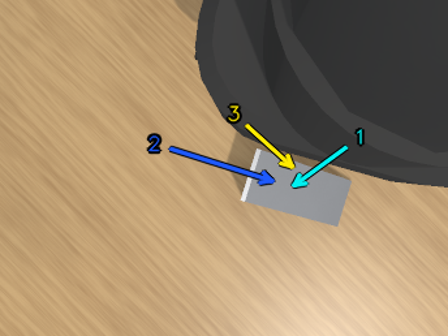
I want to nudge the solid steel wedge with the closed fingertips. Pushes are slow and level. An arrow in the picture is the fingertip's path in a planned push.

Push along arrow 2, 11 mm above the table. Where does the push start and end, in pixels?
From [171, 148] to [271, 180]

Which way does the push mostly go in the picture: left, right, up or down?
right

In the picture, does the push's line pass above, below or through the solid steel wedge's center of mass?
Through it

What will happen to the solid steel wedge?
It slides along with almost no turn.
